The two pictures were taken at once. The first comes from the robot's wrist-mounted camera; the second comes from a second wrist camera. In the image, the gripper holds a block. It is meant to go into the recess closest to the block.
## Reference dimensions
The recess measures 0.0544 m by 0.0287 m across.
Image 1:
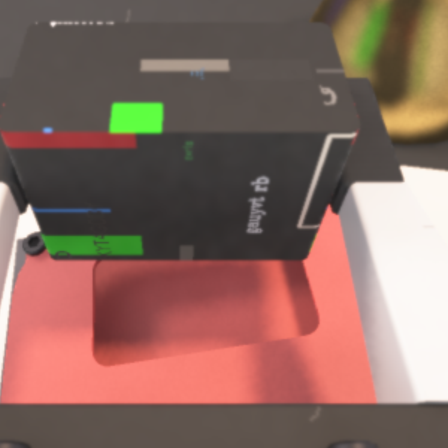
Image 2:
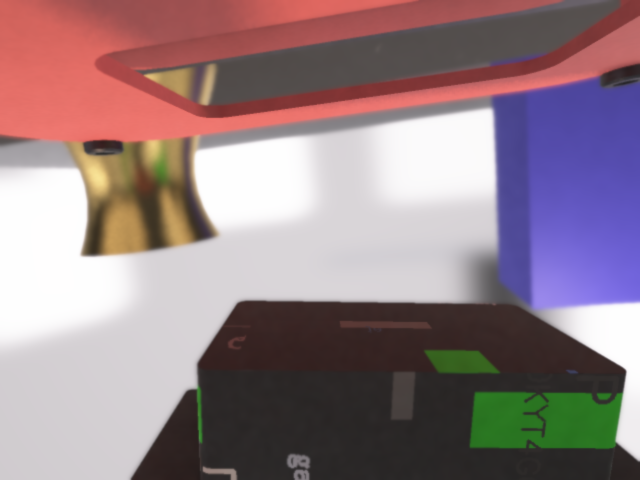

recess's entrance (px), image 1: (199, 291)
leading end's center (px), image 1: (179, 206)
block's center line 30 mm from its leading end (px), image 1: (179, 105)
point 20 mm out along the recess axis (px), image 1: (189, 254)
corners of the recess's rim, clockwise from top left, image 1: (92, 256), (292, 223), (324, 332), (92, 369)
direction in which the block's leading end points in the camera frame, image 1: [0.00, 0.67, 0.75]
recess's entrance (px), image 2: (371, 67)
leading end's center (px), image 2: (392, 328)
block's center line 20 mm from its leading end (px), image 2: (386, 452)
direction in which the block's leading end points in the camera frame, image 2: [0.02, -0.99, -0.15]
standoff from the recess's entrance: 3.47 cm
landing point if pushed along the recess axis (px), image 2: (370, 76)
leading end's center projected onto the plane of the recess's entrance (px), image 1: (197, 278)

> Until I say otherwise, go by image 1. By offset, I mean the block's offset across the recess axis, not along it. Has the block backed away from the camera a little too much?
Yes

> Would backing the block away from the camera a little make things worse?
Yes

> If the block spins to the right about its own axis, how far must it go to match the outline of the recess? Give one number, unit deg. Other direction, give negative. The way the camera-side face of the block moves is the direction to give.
6

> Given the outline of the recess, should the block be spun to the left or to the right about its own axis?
right

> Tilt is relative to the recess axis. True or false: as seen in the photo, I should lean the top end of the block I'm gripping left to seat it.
True

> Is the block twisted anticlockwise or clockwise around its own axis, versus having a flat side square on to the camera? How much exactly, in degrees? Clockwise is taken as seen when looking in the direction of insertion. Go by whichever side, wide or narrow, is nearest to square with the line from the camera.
0 degrees

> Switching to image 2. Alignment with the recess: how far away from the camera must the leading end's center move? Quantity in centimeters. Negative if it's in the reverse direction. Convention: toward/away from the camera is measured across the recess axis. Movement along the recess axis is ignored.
-0.33

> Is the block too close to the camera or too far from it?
Too far
